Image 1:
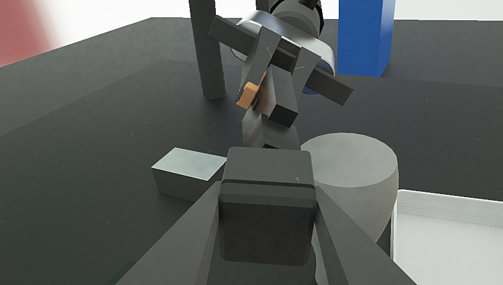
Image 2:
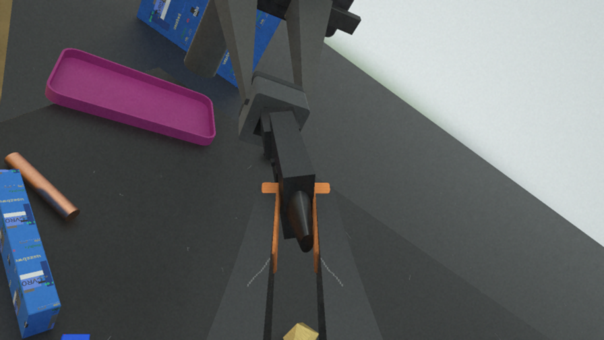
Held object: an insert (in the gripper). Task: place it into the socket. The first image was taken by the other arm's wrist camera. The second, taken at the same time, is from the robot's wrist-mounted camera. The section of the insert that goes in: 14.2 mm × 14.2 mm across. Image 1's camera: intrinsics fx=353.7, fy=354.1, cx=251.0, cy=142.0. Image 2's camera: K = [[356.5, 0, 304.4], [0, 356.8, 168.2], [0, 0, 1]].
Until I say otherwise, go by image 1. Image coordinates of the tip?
(273, 162)
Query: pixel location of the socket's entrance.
(267, 181)
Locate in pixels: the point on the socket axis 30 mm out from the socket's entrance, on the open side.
(270, 134)
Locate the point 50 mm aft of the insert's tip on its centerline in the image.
(265, 100)
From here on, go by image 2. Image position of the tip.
(276, 118)
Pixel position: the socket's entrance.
(273, 125)
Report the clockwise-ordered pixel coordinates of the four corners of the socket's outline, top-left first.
(264, 106), (295, 116), (282, 142), (252, 133)
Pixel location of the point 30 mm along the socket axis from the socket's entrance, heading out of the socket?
(279, 167)
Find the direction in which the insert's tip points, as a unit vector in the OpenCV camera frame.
[-0.20, -0.67, 0.72]
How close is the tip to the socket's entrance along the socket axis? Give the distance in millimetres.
3.0 mm
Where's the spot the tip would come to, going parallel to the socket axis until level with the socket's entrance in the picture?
(275, 114)
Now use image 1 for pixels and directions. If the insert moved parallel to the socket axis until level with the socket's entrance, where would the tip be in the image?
(272, 168)
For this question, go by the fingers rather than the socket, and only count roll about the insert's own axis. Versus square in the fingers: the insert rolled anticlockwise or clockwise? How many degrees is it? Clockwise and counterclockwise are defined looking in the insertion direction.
clockwise, 1°
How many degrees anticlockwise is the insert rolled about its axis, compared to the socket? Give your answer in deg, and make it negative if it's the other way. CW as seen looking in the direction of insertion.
23
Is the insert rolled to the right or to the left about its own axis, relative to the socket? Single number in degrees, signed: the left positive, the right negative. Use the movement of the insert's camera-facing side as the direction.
-23
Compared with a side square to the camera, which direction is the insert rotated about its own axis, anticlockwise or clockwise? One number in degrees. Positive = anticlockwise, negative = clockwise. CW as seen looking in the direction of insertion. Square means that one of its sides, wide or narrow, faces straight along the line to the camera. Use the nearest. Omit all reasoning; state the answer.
32
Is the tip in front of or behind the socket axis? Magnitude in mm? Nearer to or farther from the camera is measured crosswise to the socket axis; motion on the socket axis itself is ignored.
in front, 5.4 mm
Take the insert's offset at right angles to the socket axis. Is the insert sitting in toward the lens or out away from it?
in
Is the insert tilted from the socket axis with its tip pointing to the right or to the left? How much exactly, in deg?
right, 5°
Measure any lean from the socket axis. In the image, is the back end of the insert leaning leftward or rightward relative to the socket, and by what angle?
Leftward, 5°
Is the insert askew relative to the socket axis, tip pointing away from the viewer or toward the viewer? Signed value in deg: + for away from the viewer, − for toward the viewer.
-1
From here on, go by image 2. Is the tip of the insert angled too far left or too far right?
Too far left
